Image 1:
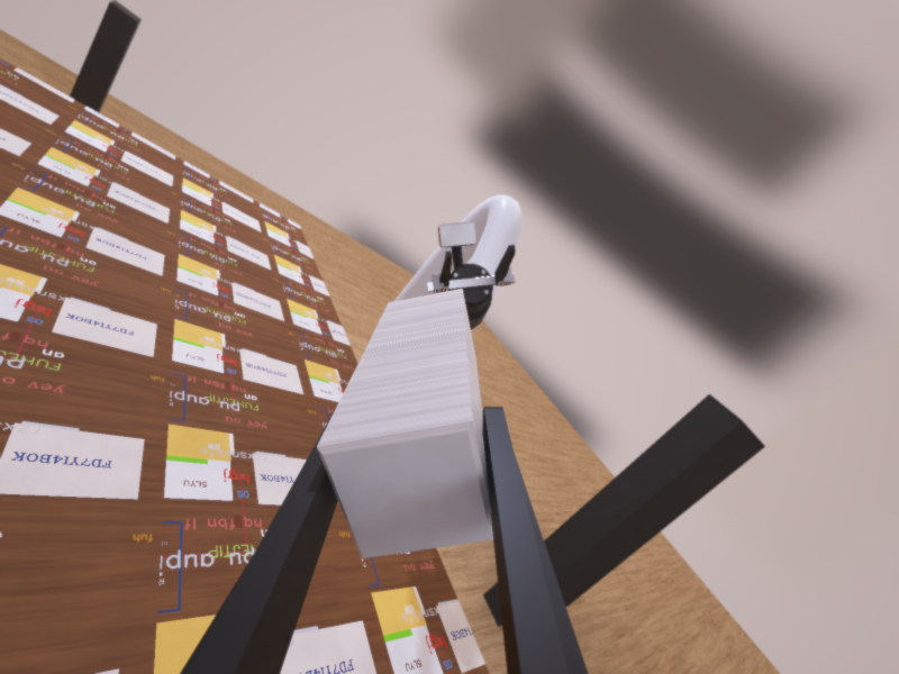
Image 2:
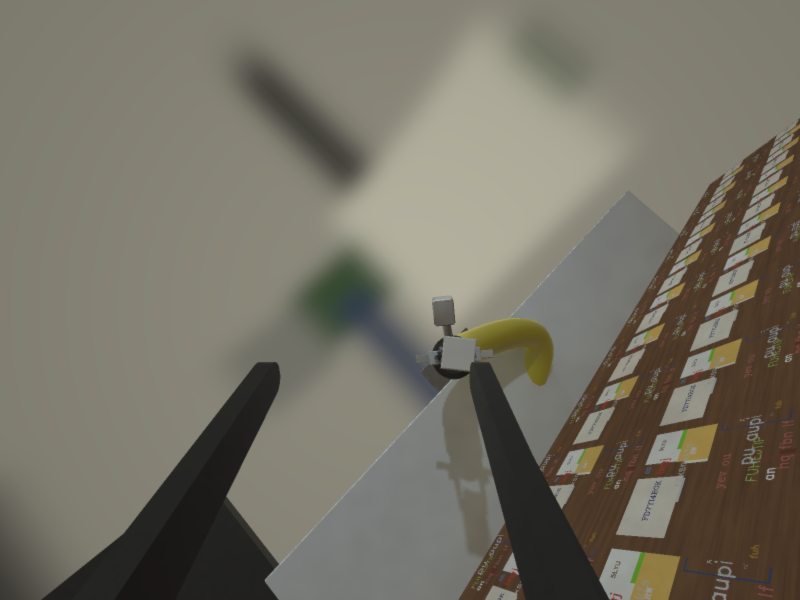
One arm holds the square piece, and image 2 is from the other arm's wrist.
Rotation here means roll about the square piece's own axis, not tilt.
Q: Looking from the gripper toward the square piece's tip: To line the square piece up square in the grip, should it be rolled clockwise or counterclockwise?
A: clockwise
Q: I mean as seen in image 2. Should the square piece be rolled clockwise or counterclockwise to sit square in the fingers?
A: counterclockwise
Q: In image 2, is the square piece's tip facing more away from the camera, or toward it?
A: toward
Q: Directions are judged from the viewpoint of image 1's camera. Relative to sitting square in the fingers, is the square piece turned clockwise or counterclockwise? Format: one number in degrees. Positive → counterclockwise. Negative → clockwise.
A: 11.2
